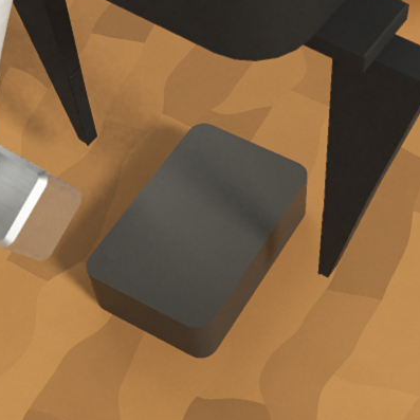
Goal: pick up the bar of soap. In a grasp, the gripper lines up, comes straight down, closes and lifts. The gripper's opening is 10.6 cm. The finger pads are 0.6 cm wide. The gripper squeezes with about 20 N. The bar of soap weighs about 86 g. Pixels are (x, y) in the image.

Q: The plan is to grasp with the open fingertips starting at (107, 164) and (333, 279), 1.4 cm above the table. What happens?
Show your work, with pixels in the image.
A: Way in: clear.
The fingers overlap it by 1.1 cm from their tips.
Width at the pads: 5.3 cm
Once gripped, the pads press on it head-on.
Weight: about 86 g
Center of mass: (202, 235), 0.8 cm horizontally from the middle of where it's gripped
The pads can hold that.
Answer: It's held firmly, and lifts cleanly.
